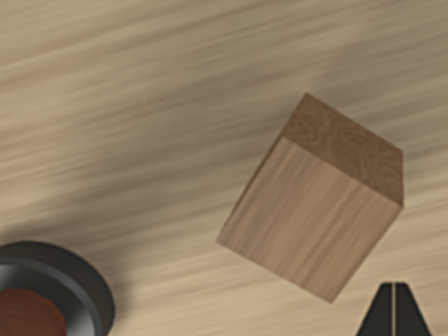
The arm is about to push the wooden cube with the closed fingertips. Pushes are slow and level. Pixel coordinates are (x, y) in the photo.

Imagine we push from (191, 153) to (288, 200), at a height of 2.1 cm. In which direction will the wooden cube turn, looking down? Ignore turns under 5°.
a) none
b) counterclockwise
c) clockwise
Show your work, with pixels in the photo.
In the photo, it goes mostly right.
The center of mass is at (318, 191). Projected to the push's height, it's at (320, 181).
The push's line passes below the center of mass.
Pushing right, below the center of mass, turns it counterclockwise.
Answer: b
